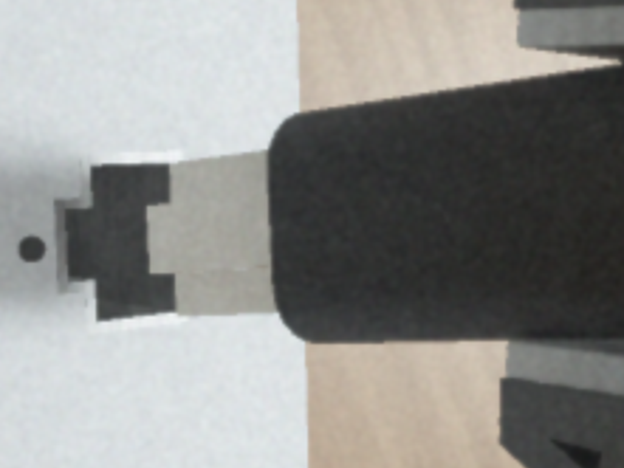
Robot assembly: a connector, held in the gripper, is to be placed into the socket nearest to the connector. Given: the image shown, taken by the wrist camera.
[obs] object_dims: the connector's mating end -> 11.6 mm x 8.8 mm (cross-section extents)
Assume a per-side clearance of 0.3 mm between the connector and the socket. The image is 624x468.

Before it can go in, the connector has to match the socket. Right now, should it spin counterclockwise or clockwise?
counterclockwise

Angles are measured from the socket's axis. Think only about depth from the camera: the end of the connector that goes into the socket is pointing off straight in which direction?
Toward the camera

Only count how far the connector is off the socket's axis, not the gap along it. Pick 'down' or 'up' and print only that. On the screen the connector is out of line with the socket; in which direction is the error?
up

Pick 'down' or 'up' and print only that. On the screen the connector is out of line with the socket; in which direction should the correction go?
down

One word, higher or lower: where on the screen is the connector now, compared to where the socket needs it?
higher

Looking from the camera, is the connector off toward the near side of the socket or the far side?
Far side

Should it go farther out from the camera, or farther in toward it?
Farther in toward the camera, 1.9 mm.

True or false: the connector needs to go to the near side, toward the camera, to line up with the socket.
True

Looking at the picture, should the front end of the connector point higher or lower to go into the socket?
higher

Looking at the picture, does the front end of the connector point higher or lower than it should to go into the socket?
lower

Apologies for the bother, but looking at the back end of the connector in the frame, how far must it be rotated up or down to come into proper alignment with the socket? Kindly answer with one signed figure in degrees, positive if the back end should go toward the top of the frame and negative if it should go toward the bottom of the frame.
-7°
